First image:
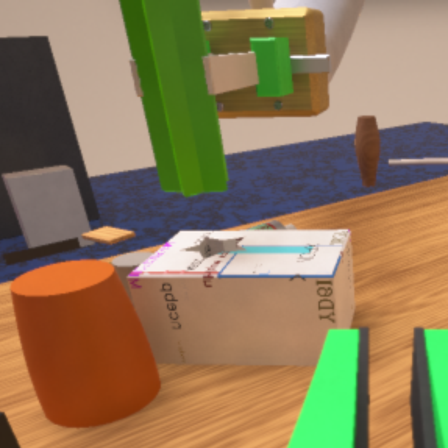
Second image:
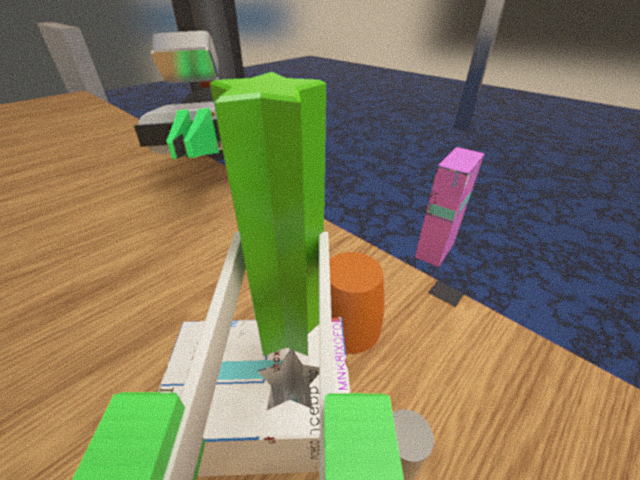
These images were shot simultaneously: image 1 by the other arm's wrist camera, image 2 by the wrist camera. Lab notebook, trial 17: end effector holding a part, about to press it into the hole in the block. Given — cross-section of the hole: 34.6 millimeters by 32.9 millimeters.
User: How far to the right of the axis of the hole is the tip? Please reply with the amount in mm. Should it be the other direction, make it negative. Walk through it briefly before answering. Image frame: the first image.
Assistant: Tip at [199, 189], hole at [216, 246]
Gap along the axis ≈ 29.3 mm
Pushed straight in, it lands at [211, 251]
Its miss has a component of 6.0 px left
Scale that way ≈ 2.11 px/mm
Offset = 6.0 / 2.11 = 2.8 mm
Answer: -2.8
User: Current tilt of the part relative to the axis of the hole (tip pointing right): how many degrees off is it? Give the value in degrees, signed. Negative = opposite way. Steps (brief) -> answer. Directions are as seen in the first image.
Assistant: Tip at [199, 189]
50 mm back along its center line: [175, 64]
If it were straight, that would be at [175, 64]
The difference has a component of 0.0 px left
At about 2.54 px/mm, that's 0.0 / 2.54 = 0.0 mm
Its top leans asin(0.0 / 50) = 0° that way
Answer: 0
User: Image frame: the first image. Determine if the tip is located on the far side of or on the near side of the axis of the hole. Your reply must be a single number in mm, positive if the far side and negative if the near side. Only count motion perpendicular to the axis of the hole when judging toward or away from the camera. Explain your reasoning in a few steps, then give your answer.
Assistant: The first image: tip at [199, 189], hole at [216, 246]
The second image: tip at [288, 331], hole at [290, 379]
Let g be the gap along the axis, d the offset away from the first image's camera, and s the offset to the right in the first image
s ≈ -2.9 mm
In the first image it looks 26.0 mm out along the axis: 0.95 g + 0.3 d = 26.0
In the second image it looks 20.0 mm out along the axis: 0.48 g - 0.85 d - 0.22 s = 20.0
Solving: g = 29.3 mm, d = -6.2 mm
Answer: -6.2
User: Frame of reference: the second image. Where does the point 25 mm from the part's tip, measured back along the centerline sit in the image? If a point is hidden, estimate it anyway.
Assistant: [284, 294]
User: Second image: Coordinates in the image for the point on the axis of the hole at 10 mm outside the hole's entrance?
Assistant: [289, 368]
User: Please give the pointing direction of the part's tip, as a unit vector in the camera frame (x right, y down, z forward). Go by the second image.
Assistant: [0.00, 0.78, 0.62]
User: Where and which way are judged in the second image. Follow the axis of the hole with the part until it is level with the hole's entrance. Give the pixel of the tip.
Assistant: [291, 366]
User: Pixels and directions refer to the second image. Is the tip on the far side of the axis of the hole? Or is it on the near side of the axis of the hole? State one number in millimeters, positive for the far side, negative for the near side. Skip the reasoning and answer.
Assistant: 6.9
